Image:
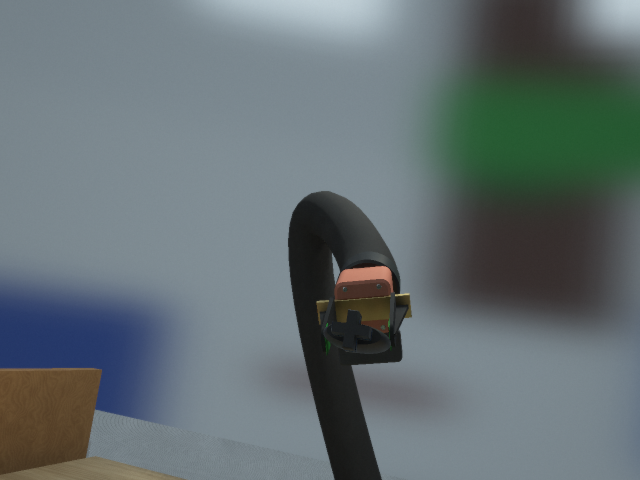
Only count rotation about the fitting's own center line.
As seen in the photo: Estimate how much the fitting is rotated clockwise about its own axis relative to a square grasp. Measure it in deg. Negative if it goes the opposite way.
+12.5
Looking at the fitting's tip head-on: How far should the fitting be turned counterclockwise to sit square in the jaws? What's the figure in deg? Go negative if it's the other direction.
+12.5
